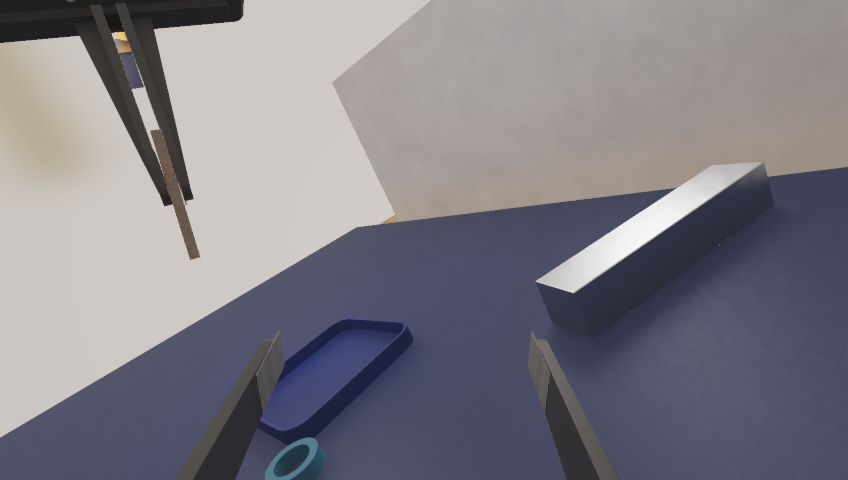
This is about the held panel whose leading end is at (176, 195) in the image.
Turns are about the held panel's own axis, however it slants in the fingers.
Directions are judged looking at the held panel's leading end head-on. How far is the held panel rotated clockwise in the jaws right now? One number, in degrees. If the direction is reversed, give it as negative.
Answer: 3

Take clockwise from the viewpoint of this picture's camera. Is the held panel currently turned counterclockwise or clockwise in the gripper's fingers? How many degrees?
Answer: Clockwise, 3°

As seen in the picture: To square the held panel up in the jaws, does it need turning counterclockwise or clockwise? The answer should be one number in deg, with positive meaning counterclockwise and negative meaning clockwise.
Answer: 3

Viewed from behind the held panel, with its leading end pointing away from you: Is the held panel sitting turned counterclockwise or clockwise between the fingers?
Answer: Counterclockwise
